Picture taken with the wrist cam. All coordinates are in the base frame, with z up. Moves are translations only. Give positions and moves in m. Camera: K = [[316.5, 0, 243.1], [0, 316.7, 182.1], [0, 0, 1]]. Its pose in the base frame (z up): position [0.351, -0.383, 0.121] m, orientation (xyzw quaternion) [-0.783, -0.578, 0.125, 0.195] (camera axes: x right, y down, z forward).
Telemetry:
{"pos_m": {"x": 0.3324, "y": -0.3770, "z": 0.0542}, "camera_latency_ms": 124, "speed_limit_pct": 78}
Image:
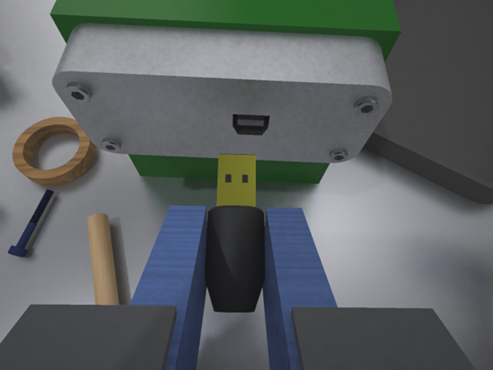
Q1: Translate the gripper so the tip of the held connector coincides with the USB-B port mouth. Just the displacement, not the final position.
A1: {"x": -0.0090, "y": 0.0062, "z": -0.0009}
